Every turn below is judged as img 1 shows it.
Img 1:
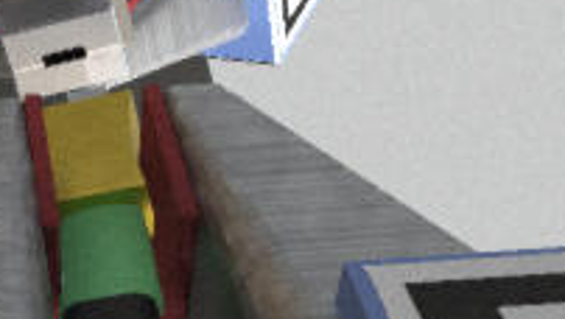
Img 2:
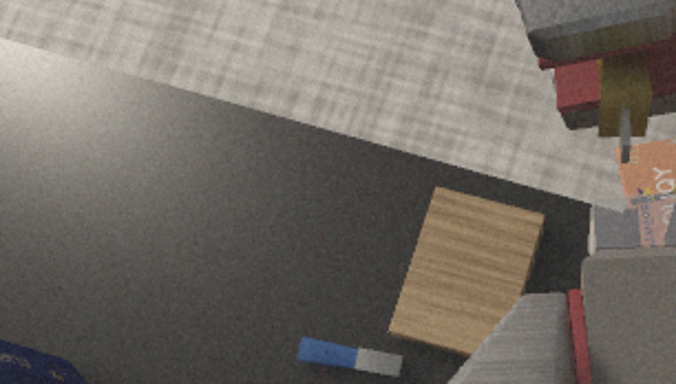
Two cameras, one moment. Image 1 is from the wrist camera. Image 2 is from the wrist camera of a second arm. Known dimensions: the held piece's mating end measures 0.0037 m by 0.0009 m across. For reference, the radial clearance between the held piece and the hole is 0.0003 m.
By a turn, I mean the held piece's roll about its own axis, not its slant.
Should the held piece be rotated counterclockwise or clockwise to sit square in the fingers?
Clockwise
